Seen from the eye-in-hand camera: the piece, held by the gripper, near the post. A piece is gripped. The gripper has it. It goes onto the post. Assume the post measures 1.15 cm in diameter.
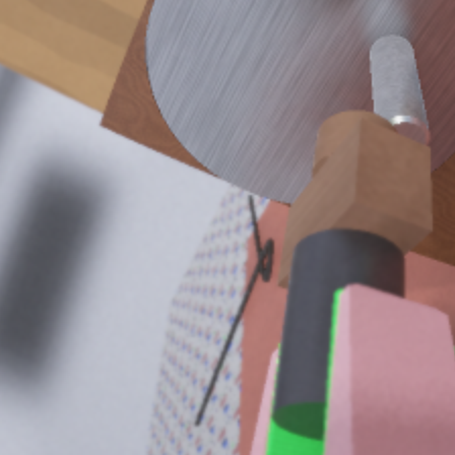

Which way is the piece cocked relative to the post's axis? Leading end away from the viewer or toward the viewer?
Toward

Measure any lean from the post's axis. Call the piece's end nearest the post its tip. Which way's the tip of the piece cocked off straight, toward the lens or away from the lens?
Toward

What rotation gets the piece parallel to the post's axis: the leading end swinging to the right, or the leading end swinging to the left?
Left

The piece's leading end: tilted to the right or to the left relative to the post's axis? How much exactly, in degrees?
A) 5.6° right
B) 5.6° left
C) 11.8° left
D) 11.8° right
A

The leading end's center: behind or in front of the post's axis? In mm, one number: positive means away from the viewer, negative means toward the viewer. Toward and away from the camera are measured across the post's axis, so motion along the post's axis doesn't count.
-7.8

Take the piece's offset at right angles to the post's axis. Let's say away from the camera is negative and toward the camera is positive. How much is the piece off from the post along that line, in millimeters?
+7.8 mm
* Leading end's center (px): (358, 139)
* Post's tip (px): (403, 140)
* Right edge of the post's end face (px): (425, 138)
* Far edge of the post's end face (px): (404, 157)
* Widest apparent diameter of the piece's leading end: 82 px
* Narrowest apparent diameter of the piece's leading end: 57 px
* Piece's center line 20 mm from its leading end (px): (351, 221)

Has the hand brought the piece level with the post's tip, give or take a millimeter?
No
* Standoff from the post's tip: 8.5 mm
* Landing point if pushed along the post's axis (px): (357, 114)
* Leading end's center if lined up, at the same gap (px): (407, 165)
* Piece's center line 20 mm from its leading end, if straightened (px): (361, 209)
